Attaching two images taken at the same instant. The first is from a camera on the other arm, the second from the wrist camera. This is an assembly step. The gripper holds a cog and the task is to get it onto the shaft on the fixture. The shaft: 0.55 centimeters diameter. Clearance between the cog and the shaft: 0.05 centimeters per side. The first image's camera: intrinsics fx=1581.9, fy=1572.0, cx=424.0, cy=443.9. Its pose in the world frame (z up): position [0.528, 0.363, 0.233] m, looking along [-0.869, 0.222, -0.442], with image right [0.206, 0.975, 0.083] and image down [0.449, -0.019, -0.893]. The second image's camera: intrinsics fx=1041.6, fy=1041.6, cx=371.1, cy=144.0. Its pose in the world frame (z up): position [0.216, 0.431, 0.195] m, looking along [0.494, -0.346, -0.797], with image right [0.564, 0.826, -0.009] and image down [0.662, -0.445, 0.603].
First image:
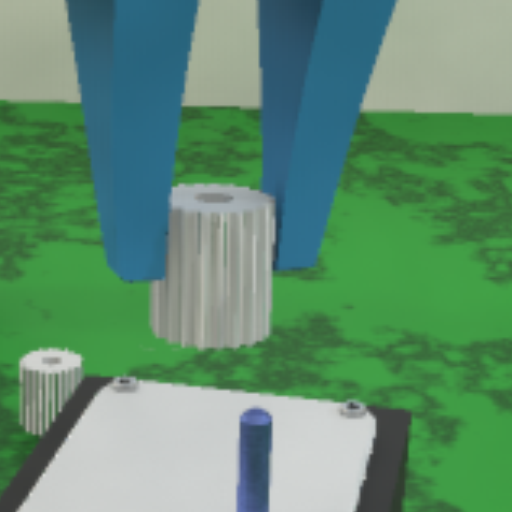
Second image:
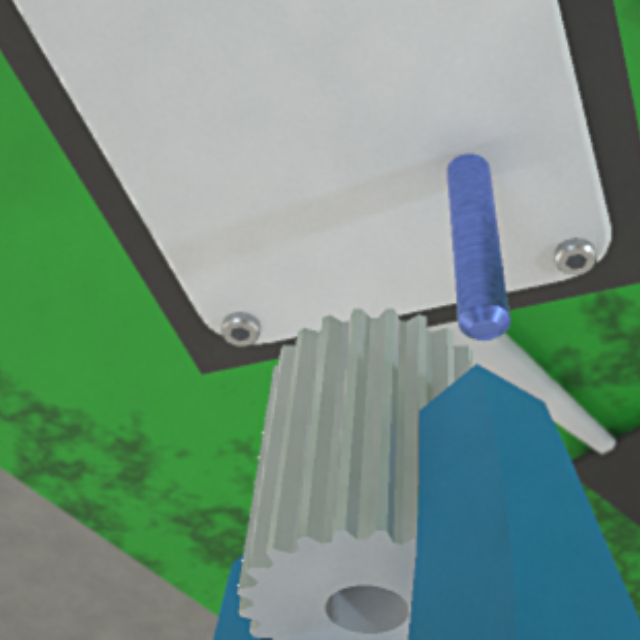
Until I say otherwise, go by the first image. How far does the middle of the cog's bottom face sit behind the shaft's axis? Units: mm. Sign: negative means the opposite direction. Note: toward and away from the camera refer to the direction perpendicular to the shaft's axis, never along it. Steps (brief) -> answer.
The first image: leading end at (211, 329), shaft at (256, 411)
The second image: leading end at (378, 385), shaft at (485, 330)
Let g be the gap along the axis, d the offset away from the first image's camera, and s the offset to the right in the first image
s ≈ -8.0 mm
In the first image it looks 13.6 mm out along the axis: 0.9 g + 0.43 d + 0.01 s = 13.6
In the second image it looks 4.2 mm out along the axis: 0.74 g - 0.64 d - 0.23 s = 4.2
Solving: g = 10.9 mm, d = 8.9 mm
Answer: 8.9
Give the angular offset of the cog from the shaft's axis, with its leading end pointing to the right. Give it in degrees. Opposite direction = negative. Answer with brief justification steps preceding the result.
Leading end at (211, 329)
20 mm back along its center line: (213, 214)
If it were straight, that would be at (214, 216)
The difference has a component of 0.9 px to the left
At about 6.18 px/mm, that's 0.9 / 6.18 = 0.1 mm
Its rear end leans asin(0.1 / 20) = 0° that way
Answer: 0
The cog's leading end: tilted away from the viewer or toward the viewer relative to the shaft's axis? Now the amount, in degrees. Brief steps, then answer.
If it were straight, the cog would be seen about 67° from end-on
It's seen about 71° from end-on
Its rear end leans 71 - 67 = 4° away from the viewer, so its leading end points toward the viewer
Answer: toward, 4°
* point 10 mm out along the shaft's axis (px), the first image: (258, 357)
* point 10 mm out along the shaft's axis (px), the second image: (492, 406)
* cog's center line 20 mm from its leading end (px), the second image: (368, 576)
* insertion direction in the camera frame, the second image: [0.01, -0.60, 0.80]
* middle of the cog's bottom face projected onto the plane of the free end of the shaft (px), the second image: (378, 302)
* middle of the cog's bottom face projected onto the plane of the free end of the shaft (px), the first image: (209, 388)
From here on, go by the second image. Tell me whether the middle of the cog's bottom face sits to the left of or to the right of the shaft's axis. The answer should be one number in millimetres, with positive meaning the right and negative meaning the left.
-10.9
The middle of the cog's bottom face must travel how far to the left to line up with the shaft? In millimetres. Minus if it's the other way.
-10.9
